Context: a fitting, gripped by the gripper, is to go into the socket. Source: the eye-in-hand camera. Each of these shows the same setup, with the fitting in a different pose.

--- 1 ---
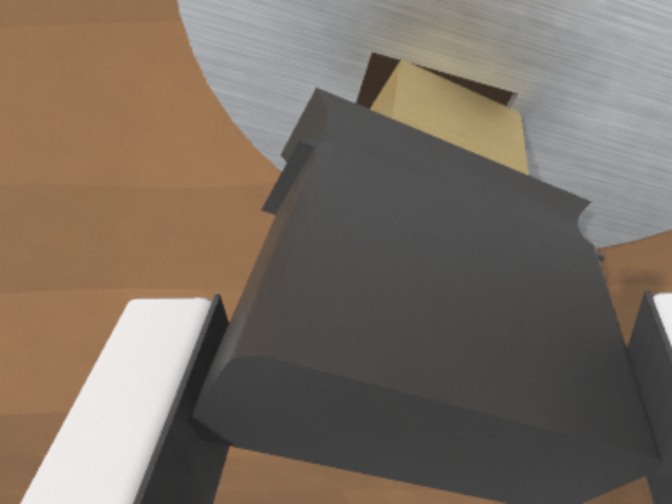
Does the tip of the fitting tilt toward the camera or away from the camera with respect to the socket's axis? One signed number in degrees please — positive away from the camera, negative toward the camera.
0
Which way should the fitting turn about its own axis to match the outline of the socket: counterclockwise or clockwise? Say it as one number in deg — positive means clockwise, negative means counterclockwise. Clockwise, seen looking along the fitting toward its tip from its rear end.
-10

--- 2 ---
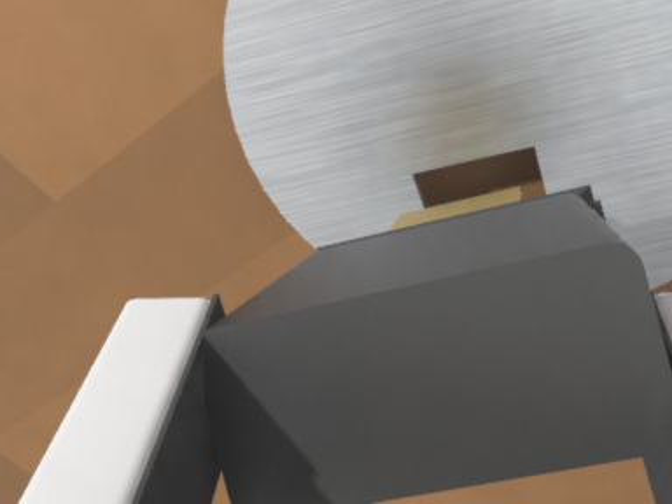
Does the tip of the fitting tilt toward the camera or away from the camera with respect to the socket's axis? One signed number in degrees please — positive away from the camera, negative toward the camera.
21
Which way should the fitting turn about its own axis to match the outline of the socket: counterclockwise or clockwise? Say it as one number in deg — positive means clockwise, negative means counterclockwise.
1

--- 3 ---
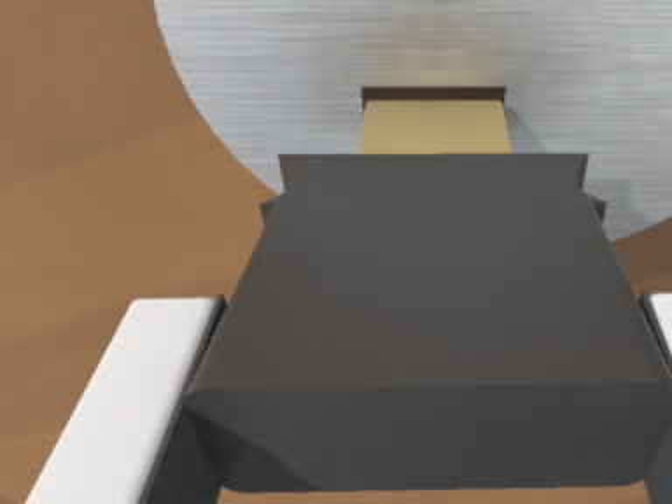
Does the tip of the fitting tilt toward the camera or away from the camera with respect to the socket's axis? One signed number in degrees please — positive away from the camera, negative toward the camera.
0
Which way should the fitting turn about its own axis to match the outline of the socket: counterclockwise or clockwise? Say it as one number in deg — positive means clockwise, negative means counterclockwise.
0

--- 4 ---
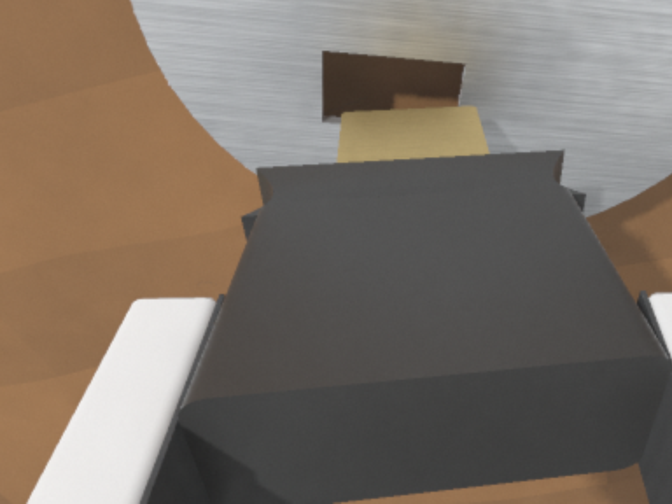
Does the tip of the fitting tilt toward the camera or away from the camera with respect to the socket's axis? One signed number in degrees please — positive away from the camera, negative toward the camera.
3
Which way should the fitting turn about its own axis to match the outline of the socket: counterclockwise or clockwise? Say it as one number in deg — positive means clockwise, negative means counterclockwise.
6

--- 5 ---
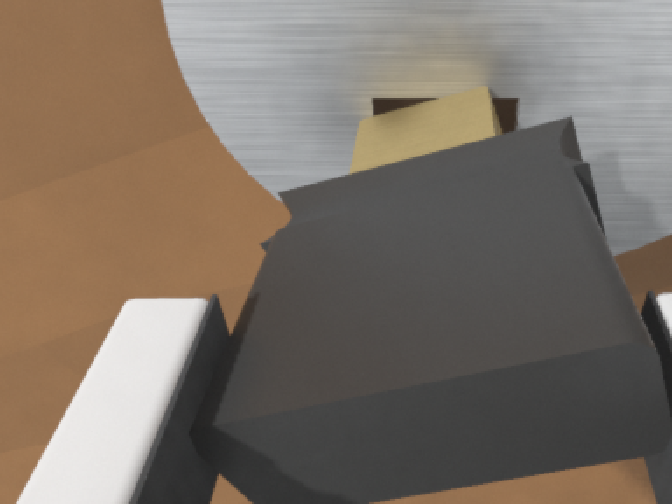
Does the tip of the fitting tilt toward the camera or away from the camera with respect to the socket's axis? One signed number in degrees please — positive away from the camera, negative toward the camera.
0
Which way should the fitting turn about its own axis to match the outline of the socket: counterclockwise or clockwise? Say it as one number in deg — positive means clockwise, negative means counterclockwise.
18

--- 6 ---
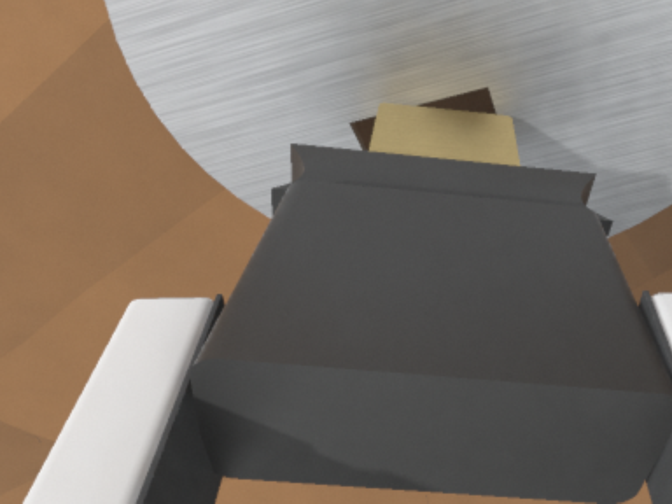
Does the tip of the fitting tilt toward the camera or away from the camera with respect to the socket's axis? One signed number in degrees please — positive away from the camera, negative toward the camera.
2
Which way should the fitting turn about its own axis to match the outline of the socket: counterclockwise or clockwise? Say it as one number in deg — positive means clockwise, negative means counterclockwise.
-23

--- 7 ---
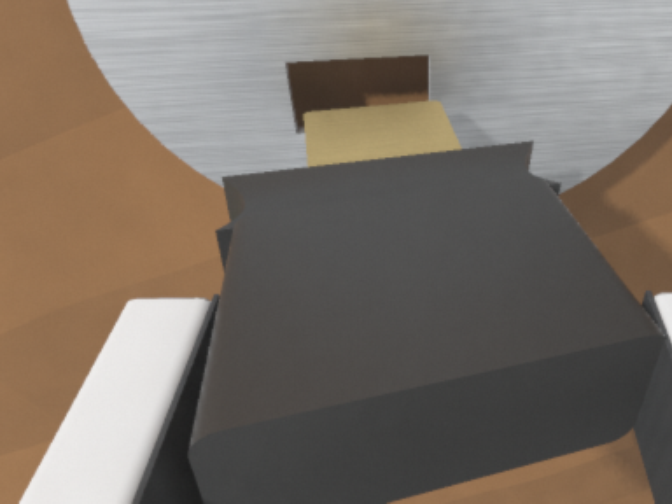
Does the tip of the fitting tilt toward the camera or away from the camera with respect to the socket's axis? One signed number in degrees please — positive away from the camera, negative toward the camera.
1
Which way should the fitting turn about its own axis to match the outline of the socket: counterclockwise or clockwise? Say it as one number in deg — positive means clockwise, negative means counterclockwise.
-3

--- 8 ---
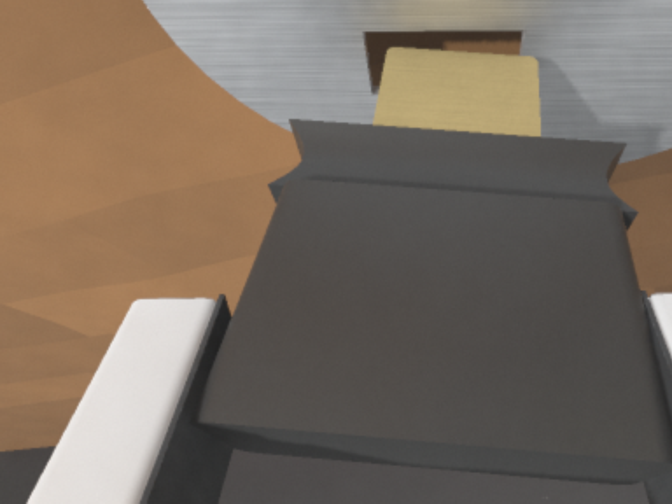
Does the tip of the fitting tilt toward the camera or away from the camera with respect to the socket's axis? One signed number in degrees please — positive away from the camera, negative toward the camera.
0
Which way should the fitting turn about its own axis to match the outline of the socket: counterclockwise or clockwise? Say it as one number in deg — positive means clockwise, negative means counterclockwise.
-1
